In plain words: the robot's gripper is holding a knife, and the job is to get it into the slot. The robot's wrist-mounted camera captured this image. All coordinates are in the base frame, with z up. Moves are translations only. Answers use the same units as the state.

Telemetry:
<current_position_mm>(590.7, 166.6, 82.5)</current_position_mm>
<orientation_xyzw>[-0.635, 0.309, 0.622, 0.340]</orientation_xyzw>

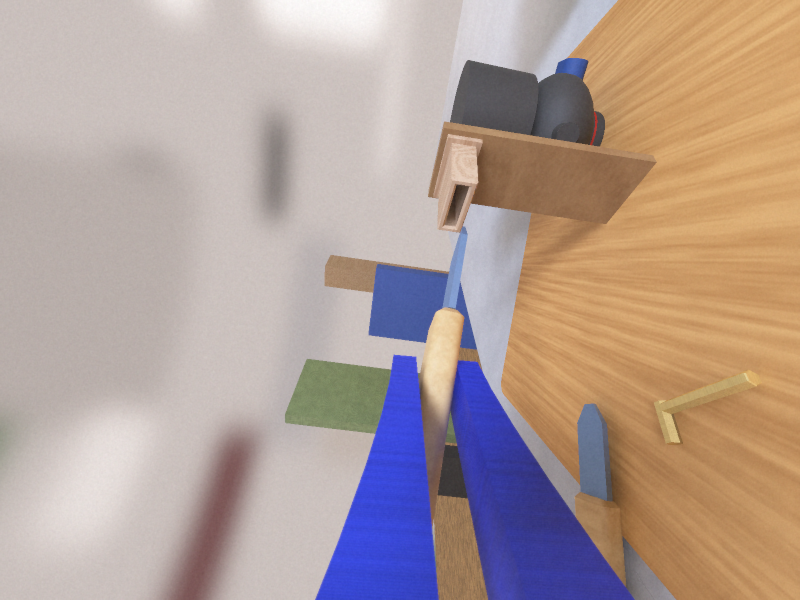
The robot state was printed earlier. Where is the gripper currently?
(590.7, 166.6, 82.5)
